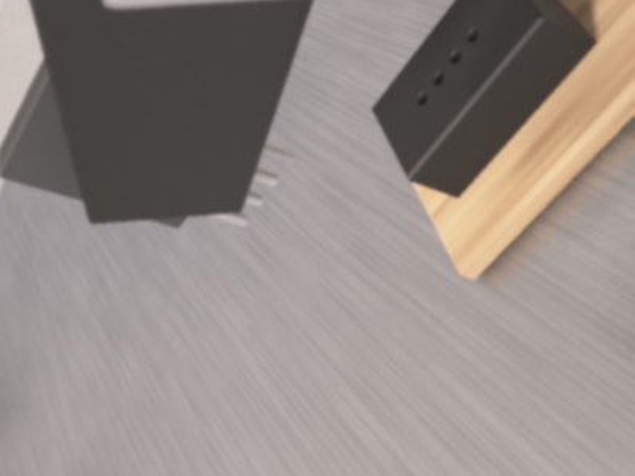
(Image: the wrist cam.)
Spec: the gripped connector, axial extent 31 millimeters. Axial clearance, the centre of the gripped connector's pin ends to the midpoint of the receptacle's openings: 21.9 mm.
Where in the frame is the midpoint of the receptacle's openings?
(447, 67)
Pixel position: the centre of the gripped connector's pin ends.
(267, 190)
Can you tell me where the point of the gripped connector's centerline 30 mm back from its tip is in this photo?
(27, 115)
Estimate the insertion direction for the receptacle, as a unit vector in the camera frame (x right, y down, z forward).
[0.89, 0.28, 0.37]
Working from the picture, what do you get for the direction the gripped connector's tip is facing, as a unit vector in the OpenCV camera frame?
[0.90, 0.27, 0.34]
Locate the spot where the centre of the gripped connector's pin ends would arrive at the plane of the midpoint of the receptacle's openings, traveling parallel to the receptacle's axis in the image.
(413, 238)
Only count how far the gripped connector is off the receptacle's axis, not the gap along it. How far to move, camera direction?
7.0 mm away from the camera.
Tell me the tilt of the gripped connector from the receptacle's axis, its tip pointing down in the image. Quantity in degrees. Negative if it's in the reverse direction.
-1
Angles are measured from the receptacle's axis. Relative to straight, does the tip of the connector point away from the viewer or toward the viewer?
toward
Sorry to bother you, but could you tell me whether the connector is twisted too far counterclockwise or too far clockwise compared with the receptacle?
Clockwise
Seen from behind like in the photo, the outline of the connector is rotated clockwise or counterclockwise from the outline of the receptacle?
clockwise
